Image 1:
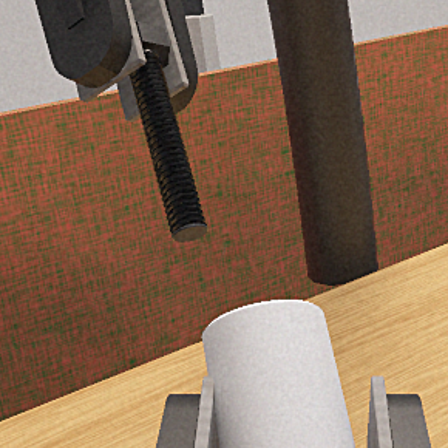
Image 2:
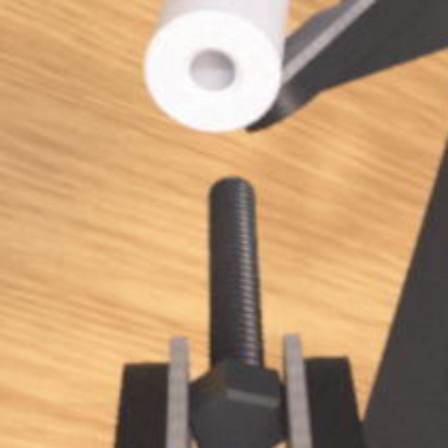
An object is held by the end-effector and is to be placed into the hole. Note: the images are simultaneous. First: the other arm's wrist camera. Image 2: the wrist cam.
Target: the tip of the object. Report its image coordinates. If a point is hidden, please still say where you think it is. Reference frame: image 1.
(190, 234)

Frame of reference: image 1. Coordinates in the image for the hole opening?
(262, 324)

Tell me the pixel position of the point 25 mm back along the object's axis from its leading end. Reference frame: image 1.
(148, 78)

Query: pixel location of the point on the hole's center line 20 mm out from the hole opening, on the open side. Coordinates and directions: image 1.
(235, 186)

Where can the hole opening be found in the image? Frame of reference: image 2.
(211, 75)

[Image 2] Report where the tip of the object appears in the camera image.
(231, 194)

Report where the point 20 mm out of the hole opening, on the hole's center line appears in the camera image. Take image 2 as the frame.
(189, 173)

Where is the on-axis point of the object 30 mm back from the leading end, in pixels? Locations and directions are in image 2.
(238, 411)

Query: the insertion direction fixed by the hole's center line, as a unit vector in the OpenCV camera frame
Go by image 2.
[0.09, -0.52, 0.85]

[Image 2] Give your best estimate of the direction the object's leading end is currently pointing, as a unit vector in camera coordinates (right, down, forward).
[-0.02, -0.55, 0.84]

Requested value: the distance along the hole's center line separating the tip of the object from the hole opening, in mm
14.4 mm

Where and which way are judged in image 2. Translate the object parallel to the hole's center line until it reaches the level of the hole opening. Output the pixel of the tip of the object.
(242, 123)

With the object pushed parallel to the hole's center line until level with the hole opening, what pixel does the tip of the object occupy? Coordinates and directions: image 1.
(207, 336)

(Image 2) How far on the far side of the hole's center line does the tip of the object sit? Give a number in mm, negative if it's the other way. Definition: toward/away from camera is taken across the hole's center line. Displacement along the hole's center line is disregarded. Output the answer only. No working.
+5.4

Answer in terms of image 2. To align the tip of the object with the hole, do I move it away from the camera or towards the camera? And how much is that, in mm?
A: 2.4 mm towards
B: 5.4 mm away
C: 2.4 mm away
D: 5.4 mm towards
D

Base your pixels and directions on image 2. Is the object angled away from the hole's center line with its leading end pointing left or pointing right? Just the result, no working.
Left

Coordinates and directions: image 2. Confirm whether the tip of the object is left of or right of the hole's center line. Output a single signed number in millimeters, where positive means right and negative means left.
+4.5

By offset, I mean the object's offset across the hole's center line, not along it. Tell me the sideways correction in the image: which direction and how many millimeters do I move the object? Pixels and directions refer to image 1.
Right, 7.0 mm

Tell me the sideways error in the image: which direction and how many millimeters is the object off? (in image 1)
Left, 7.0 mm
